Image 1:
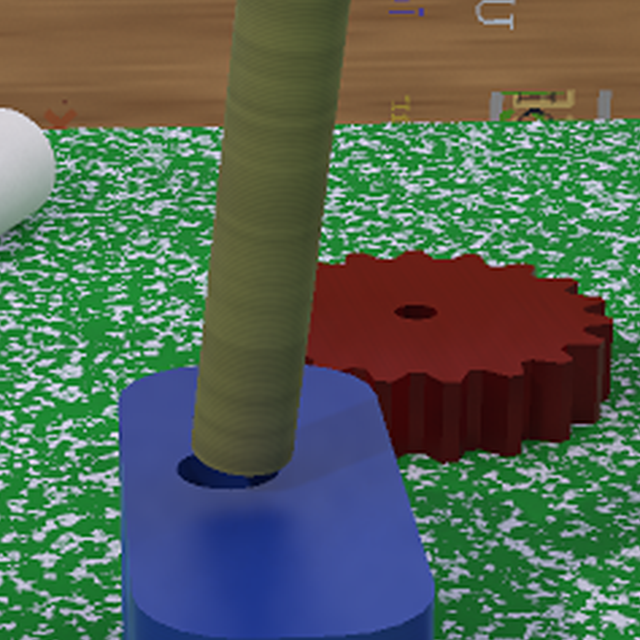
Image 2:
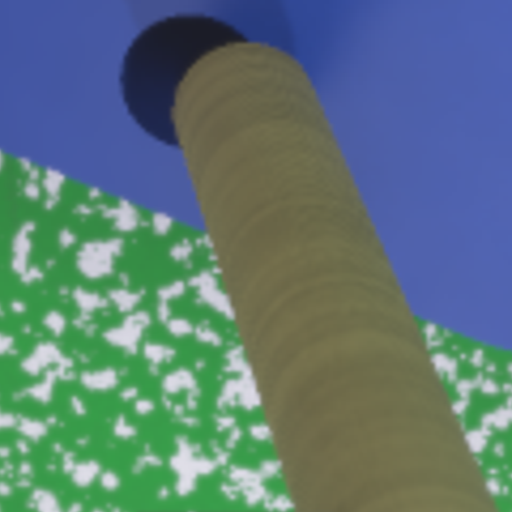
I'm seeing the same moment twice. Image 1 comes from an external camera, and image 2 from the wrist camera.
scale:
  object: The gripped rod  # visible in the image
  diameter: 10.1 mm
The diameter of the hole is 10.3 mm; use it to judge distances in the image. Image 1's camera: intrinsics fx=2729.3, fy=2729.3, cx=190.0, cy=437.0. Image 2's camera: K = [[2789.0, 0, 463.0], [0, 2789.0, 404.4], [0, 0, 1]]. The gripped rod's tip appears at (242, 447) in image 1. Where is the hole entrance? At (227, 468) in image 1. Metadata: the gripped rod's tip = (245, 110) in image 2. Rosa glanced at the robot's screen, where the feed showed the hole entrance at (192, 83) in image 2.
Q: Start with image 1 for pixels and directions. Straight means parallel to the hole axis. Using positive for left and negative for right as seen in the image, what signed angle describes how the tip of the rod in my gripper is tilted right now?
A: 6°

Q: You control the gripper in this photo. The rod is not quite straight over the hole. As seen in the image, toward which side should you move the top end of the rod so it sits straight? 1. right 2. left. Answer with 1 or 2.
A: 2

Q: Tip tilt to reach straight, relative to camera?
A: 11° toward the camera.

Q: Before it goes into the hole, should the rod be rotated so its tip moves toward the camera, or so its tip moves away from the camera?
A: It should be rotated so its tip moves toward the camera.

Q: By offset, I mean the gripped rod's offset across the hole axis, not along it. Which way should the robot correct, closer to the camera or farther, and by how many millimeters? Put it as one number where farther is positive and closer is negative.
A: +4 mm
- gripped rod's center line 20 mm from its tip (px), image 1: (262, 269)
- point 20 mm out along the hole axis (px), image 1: (227, 278)
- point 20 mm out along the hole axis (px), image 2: (166, 199)
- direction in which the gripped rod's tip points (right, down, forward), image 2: [-0.21, -0.47, 0.86]
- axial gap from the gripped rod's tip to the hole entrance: 4 mm
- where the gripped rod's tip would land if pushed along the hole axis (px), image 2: (248, 89)
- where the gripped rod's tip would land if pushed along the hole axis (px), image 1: (242, 483)
